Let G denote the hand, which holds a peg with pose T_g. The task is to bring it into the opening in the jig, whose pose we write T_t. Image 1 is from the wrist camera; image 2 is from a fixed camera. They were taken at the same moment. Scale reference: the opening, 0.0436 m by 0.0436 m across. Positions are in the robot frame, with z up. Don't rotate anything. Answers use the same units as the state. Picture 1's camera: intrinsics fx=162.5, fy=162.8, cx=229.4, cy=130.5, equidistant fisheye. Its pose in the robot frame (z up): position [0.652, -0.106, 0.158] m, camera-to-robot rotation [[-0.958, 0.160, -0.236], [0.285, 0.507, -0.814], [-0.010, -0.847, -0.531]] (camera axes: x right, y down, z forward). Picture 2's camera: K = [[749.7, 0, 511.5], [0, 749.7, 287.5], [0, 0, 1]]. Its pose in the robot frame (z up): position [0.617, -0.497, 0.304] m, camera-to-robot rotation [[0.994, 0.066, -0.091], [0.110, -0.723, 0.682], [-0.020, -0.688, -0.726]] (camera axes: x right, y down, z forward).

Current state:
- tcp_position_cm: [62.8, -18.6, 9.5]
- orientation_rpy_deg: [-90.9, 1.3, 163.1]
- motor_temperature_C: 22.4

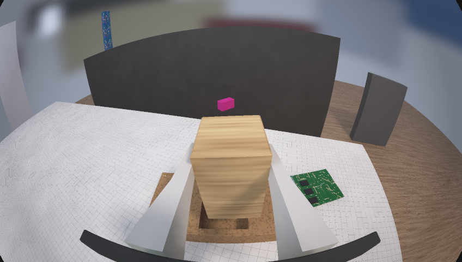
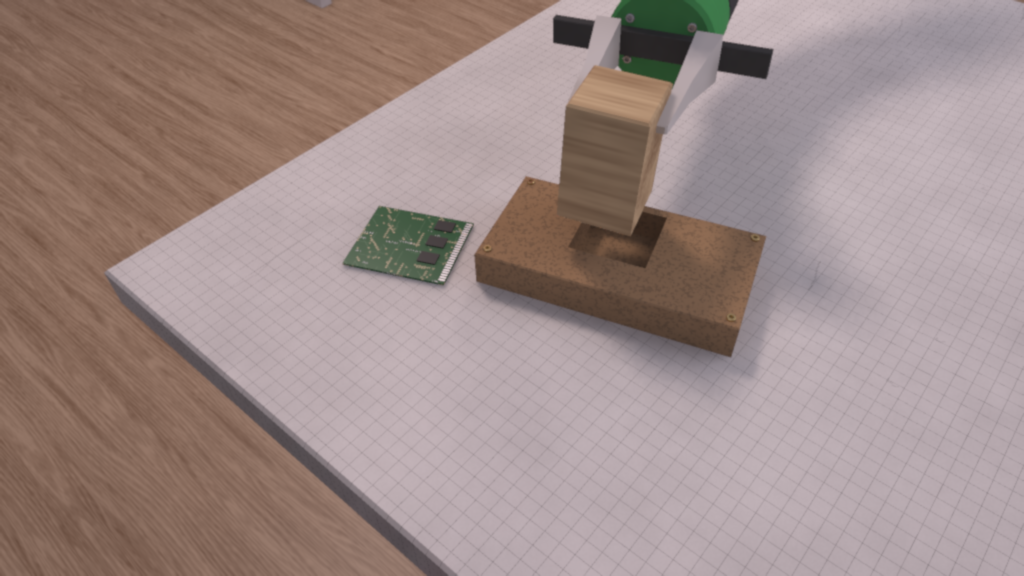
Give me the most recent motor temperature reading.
22.4 C
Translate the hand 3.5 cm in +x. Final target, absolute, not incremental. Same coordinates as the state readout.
[66.3, -18.6, 9.5]
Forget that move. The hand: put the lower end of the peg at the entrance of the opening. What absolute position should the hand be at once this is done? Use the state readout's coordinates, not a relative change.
[63.7, -18.8, 7.8]
